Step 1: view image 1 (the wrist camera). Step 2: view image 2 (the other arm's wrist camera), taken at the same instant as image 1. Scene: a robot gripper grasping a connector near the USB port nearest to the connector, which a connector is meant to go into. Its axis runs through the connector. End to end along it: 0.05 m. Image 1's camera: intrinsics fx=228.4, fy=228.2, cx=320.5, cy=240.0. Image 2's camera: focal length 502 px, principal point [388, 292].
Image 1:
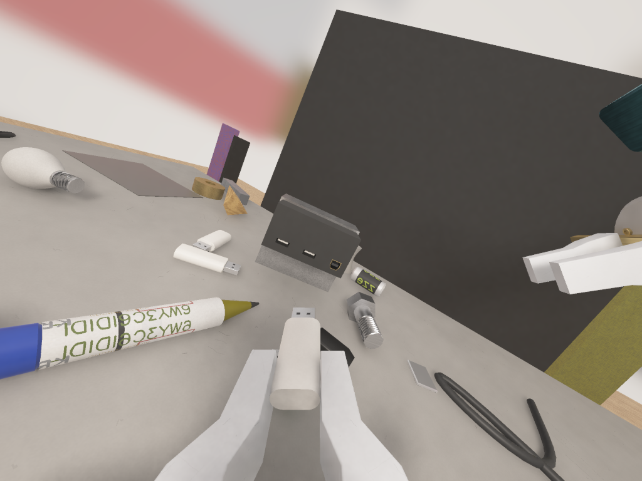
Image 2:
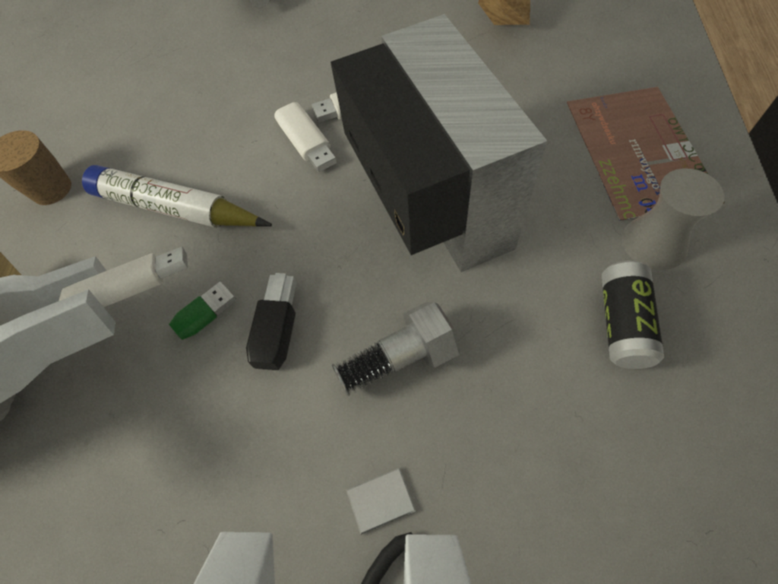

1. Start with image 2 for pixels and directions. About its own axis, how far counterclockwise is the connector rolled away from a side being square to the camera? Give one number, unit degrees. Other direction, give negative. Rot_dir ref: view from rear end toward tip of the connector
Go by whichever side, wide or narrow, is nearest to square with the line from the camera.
-27.6
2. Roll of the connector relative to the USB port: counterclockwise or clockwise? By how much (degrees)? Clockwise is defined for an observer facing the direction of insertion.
23.4 degrees counterclockwise
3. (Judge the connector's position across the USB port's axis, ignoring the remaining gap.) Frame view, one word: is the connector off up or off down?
down
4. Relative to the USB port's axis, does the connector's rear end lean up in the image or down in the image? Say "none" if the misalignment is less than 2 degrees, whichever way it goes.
none
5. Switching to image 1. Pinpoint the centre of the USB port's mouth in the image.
[309, 254]
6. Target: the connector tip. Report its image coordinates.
[304, 310]
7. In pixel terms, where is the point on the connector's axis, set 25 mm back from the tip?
[300, 344]
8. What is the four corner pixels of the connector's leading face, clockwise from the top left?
[293, 307], [315, 307], [315, 314], [293, 314]
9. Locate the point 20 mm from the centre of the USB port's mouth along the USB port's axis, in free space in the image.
[308, 262]
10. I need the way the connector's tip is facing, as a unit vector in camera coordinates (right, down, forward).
[-0.01, -0.29, 0.96]
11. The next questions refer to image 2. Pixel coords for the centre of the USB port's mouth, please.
[375, 180]
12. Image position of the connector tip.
[185, 257]
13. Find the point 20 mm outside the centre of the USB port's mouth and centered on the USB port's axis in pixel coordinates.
[334, 196]
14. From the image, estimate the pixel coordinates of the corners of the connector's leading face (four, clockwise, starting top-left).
[182, 246], [187, 254], [188, 268], [183, 260]
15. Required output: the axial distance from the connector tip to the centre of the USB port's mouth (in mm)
89
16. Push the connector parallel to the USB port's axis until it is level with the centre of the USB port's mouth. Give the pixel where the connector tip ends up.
[376, 182]
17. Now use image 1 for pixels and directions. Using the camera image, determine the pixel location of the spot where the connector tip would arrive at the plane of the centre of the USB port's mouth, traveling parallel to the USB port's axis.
[310, 254]
